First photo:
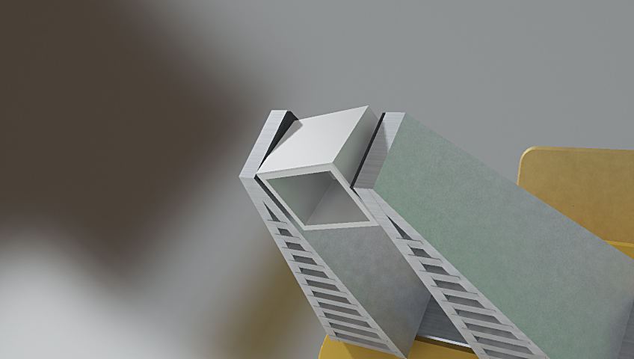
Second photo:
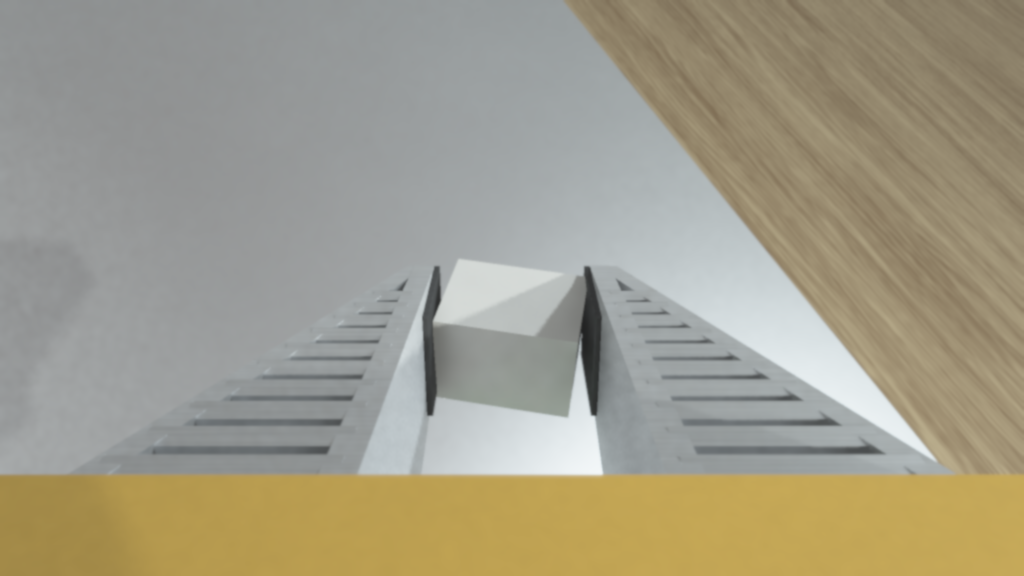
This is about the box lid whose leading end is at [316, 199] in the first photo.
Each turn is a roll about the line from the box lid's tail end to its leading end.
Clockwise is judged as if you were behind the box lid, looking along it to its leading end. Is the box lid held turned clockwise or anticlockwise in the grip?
Clockwise
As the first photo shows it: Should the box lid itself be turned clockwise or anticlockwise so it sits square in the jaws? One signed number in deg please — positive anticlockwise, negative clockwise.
-9.7
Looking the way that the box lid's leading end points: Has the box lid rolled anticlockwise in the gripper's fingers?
No
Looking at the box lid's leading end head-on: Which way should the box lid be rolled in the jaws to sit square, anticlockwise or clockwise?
Clockwise
